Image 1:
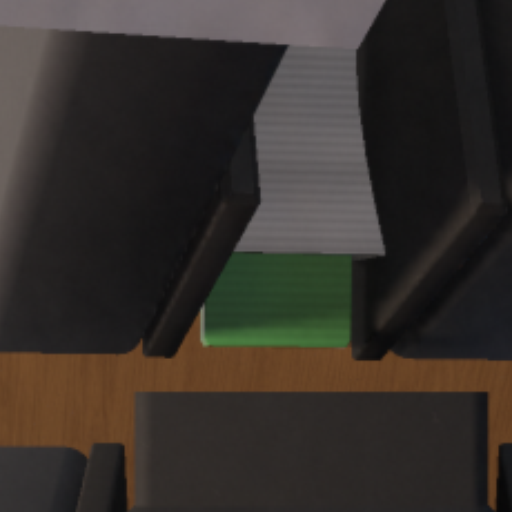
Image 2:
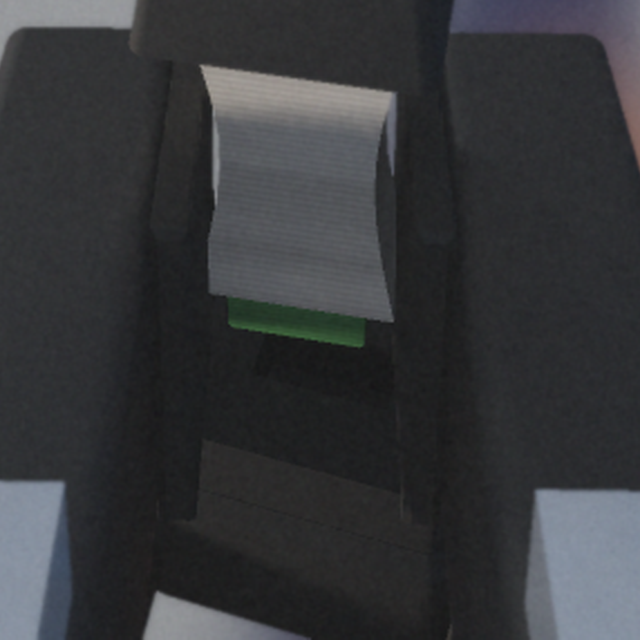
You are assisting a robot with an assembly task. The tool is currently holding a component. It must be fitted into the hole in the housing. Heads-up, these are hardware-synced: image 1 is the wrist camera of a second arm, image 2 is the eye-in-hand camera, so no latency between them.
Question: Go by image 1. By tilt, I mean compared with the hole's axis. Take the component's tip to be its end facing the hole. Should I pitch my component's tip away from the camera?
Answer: No.

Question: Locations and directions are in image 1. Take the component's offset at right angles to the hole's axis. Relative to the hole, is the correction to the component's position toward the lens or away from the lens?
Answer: Toward the lens

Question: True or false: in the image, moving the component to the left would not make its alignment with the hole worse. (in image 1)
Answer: False
